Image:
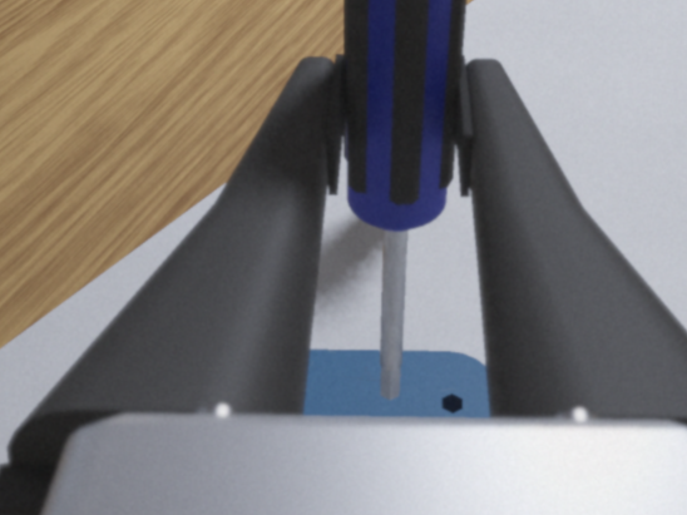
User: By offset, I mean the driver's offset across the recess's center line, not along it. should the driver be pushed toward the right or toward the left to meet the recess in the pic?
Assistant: toward the right

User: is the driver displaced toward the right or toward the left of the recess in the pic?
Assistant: toward the left

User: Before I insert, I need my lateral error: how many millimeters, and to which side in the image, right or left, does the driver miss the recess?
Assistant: 14.4 mm, left

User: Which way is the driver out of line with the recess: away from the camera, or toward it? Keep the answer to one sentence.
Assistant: It is out of line toward the camera.

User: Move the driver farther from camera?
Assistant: Yes
